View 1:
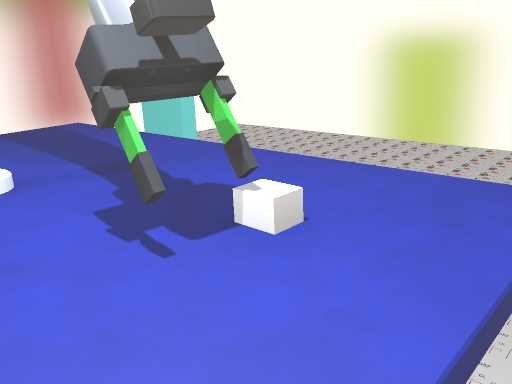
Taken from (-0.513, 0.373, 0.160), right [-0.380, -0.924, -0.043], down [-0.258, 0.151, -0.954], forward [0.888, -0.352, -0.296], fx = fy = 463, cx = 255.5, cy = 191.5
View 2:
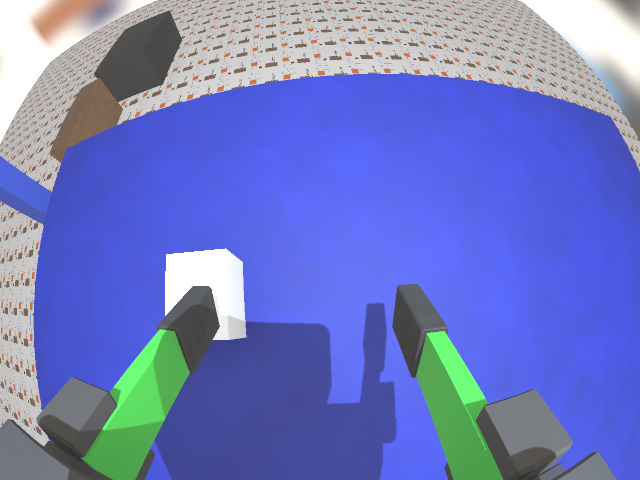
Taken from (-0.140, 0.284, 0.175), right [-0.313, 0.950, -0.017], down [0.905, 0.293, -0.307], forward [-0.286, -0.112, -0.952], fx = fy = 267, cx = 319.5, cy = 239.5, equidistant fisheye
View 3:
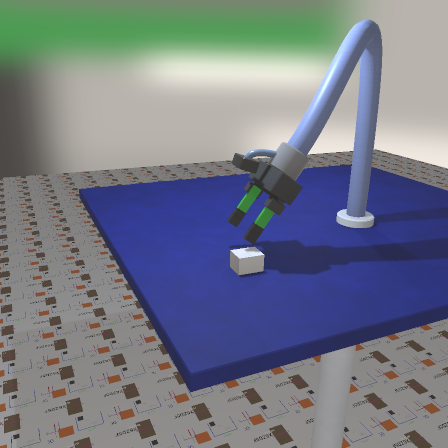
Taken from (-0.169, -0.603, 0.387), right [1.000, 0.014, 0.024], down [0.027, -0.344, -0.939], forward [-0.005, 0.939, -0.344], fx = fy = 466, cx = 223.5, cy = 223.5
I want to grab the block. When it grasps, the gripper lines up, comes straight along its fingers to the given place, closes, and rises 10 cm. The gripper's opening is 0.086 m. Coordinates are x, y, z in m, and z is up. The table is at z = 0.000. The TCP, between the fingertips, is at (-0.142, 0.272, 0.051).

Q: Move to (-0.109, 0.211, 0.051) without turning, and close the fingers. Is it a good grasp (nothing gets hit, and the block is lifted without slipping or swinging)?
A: No
